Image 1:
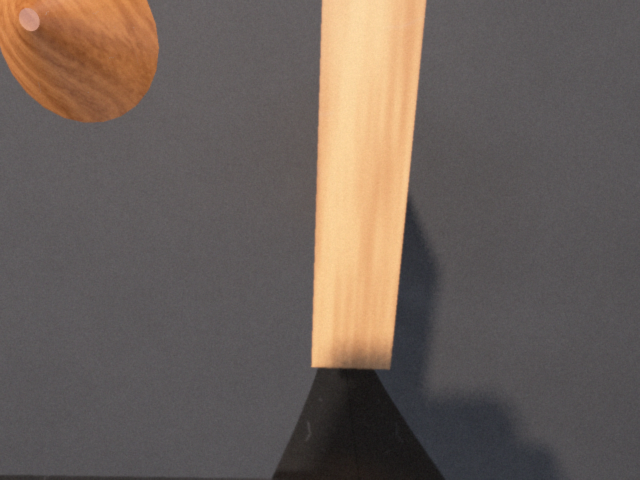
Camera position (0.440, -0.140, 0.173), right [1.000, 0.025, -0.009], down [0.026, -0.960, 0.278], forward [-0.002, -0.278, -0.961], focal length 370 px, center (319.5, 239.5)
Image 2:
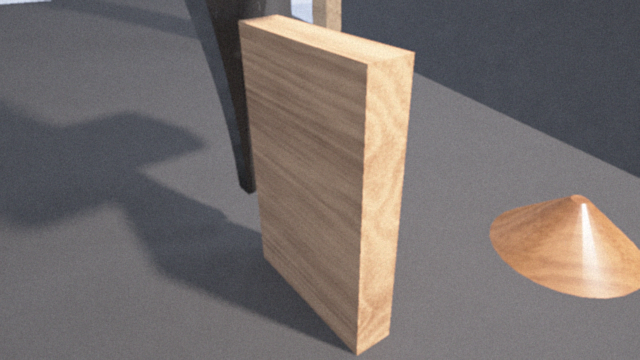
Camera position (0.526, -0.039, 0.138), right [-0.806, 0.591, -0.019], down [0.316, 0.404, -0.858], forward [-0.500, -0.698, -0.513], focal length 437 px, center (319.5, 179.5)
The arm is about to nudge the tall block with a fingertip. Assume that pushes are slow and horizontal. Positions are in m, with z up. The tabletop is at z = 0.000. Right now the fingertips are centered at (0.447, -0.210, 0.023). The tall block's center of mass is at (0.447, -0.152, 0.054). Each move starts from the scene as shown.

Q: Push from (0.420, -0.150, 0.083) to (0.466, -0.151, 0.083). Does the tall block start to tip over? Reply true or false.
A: true

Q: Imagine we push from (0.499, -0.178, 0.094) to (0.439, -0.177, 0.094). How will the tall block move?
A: It starts to tip over.

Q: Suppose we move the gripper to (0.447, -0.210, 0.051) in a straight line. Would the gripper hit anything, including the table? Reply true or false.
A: false

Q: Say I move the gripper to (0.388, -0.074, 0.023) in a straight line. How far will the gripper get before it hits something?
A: About 0.015 m
